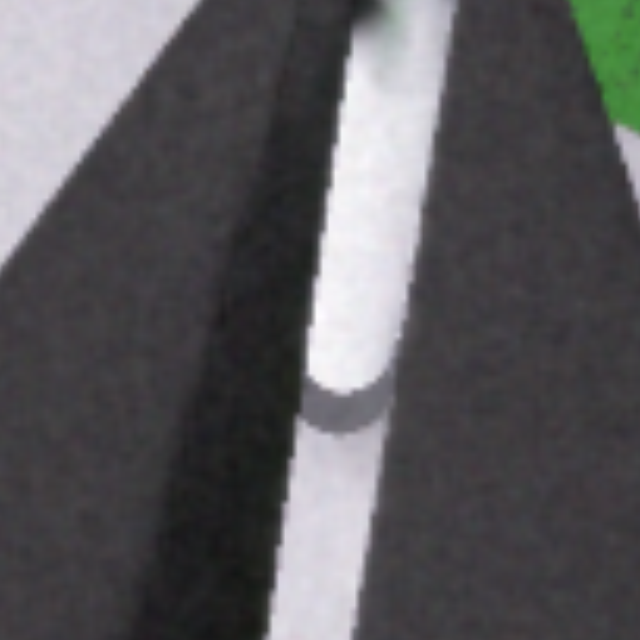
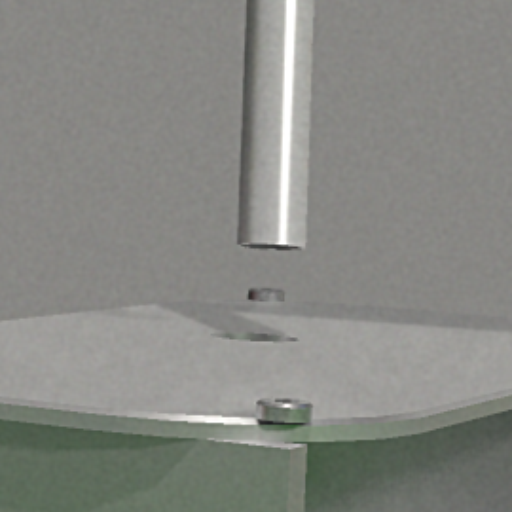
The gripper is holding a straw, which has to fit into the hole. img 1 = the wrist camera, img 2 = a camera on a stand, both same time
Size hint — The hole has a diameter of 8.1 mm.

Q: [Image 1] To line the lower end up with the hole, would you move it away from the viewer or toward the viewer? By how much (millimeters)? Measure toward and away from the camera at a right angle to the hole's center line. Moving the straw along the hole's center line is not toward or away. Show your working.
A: Image 1: lower end at x=346, y=338, hole at x=345, y=368
Image 2: lower end at x=271, y=246, hole at x=254, y=337
Let g be the gap along the axis, d the offset away from image 1's camera, and s the offset to the right in image 1
s ≈ 0.4 mm
In image 1 it looks 1.7 mm out along the axis: 0.35 g + 0.94 d = 1.7
In image 2 it looks 8.3 mm out along the axis: 1.0 g - 0.03 d + 0.08 s = 8.3
Solving: g = 8.2 mm, d = -1.3 mm
=> 1.3 mm away
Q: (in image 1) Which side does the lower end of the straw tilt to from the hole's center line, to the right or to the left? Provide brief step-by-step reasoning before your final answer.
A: Lower end at x=346, y=338
30 mm back along its center line: x=384, y=129
If it were straight, that would be at x=310, y=132
The difference has a component of 73.6 px to the right
At about 17.63 px/mm, that's 73.6 / 17.63 = 4.2 mm
Its top leans asin(4.2 / 30) = 8° that way, so its lower end points to the left
=> Left
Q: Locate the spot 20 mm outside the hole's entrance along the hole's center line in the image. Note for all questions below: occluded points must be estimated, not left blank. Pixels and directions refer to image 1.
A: x=323, y=245
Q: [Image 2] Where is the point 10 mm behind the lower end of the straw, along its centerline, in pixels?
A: x=274, y=139
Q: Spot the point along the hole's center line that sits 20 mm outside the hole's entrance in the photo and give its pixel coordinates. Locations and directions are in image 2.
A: x=264, y=119
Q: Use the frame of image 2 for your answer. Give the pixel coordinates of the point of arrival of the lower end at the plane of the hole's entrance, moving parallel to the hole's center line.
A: x=266, y=337
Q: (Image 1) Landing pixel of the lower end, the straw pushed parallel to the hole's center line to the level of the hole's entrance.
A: x=355, y=387
